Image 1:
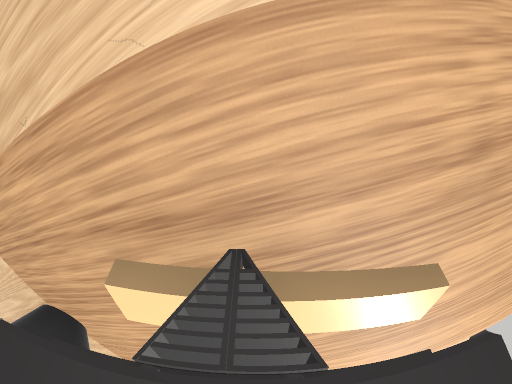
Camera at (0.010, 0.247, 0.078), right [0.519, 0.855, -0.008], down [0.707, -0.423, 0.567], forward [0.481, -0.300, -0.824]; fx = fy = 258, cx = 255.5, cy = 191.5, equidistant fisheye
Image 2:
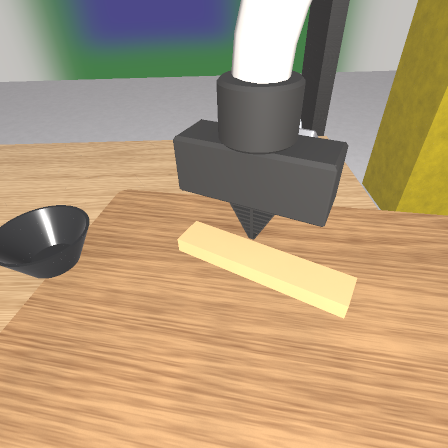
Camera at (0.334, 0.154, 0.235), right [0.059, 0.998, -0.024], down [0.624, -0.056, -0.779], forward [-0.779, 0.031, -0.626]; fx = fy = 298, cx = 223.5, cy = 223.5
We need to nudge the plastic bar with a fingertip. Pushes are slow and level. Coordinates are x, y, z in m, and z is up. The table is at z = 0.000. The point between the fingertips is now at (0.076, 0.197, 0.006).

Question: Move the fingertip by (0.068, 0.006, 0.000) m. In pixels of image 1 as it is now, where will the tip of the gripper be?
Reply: (311, 315)

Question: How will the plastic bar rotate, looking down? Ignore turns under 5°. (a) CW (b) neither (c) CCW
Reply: b

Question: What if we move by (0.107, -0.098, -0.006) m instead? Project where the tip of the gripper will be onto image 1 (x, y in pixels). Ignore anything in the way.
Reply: (214, 354)

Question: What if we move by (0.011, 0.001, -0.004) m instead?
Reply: (254, 262)
